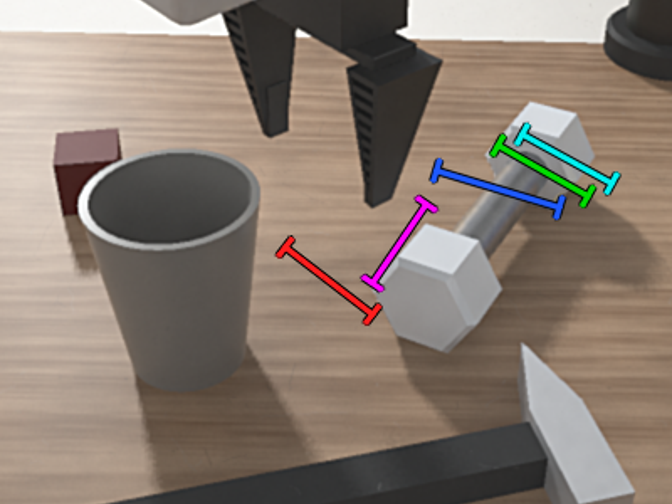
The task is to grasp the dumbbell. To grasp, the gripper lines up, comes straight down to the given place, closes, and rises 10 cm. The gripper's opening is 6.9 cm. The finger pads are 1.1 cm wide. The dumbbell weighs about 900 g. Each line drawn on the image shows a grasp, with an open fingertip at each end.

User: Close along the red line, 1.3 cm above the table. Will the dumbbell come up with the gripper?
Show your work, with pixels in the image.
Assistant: Open fingertips: (285, 247) and (372, 314)
Way in: a finger hits the dumbbell at (389, 275).
Answer: No.
